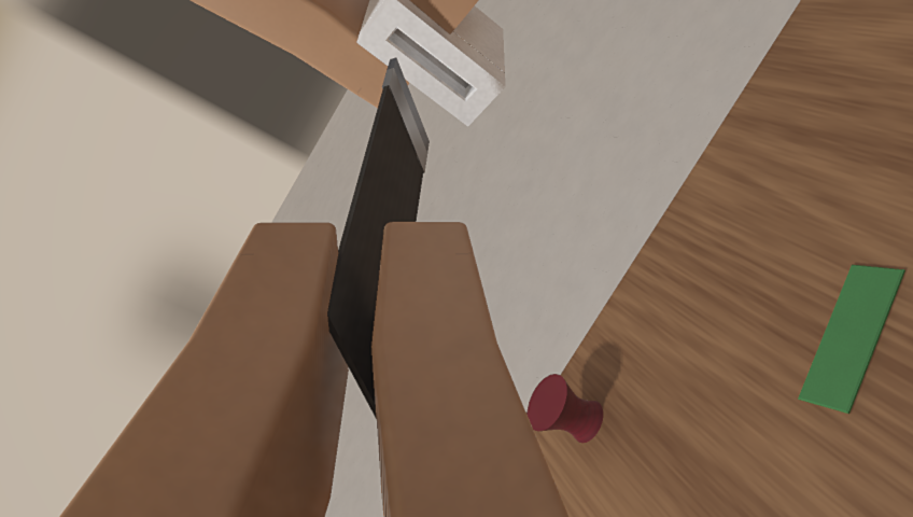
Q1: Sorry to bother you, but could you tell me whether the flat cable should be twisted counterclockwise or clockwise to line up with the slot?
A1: Counterclockwise
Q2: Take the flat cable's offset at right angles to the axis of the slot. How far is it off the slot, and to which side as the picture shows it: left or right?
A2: 3 mm to the left
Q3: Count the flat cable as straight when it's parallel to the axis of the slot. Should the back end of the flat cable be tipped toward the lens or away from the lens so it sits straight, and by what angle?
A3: Away from the lens, 2°
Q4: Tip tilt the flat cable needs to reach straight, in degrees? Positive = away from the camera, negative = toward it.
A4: -2°
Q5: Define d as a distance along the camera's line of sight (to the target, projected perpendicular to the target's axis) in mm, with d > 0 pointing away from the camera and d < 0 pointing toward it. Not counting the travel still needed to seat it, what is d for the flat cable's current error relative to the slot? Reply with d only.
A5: 2
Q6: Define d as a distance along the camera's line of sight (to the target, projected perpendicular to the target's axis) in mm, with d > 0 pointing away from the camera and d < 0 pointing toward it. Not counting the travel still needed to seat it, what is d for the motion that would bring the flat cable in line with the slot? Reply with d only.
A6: -2
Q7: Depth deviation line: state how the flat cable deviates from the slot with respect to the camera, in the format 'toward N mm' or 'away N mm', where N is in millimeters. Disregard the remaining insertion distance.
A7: away 2 mm
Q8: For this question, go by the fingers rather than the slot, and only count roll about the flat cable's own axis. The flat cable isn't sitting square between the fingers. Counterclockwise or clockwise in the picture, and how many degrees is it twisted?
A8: Counterclockwise, 19°
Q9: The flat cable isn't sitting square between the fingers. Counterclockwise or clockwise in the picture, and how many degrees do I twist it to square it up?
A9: Clockwise, 19°
